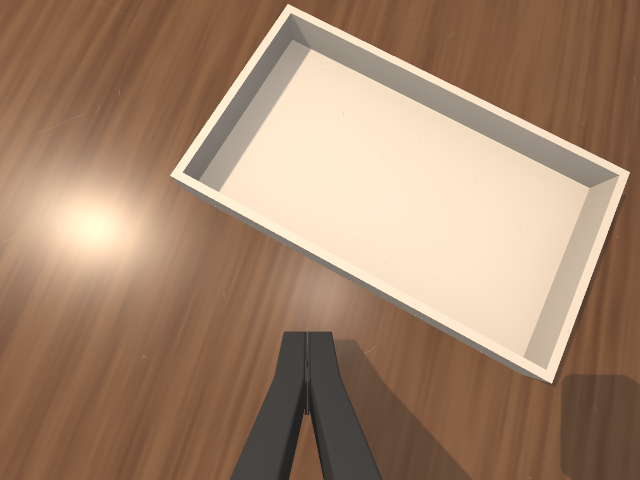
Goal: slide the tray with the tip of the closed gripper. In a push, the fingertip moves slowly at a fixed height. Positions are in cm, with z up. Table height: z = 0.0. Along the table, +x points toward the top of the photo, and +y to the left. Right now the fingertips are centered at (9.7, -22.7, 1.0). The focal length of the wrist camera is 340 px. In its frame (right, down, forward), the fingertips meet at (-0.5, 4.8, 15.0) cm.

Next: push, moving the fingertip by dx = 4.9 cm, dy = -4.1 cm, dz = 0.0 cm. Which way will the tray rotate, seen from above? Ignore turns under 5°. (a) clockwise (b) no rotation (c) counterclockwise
c
